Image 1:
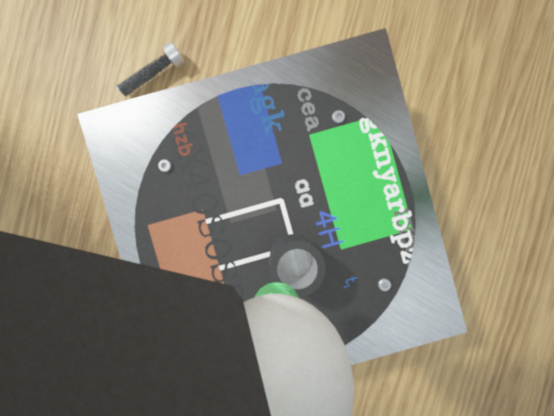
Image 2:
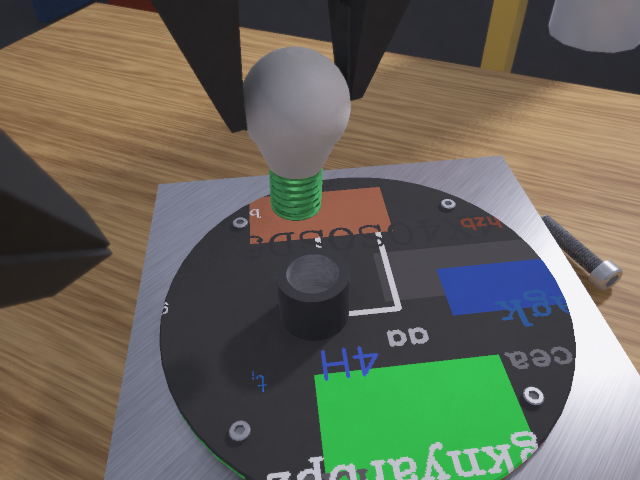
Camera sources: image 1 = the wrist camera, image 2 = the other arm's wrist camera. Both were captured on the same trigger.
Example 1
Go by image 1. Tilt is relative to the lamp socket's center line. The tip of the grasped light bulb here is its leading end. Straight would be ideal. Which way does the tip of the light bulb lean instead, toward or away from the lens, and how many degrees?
Away from the lens, 2.9°
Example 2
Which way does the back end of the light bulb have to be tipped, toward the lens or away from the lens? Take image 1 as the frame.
Away from the lens
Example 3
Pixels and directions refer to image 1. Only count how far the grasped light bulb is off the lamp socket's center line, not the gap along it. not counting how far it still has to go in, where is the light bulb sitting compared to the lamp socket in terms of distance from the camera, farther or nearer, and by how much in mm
farther, 4 mm
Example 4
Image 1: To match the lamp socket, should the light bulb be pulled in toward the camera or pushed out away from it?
Pulled in
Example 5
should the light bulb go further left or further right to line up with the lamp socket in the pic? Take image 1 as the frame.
further right
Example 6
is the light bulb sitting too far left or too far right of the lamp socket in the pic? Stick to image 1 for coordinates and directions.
too far left
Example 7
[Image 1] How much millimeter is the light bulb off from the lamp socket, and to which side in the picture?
9 mm to the left
